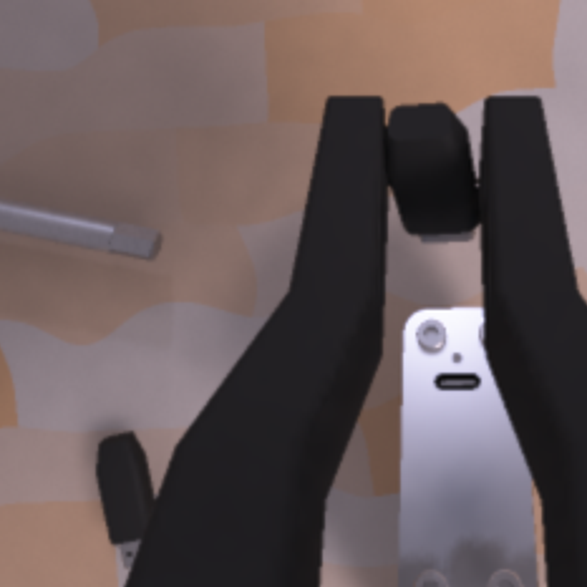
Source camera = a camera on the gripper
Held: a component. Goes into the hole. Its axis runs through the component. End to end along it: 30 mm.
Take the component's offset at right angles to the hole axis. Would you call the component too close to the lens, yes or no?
No
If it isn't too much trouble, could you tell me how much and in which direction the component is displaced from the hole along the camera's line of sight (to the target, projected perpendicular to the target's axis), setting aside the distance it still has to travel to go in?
2.3 mm away from the camera
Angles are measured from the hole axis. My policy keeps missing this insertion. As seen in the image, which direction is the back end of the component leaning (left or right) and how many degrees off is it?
Left, 4.2 degrees
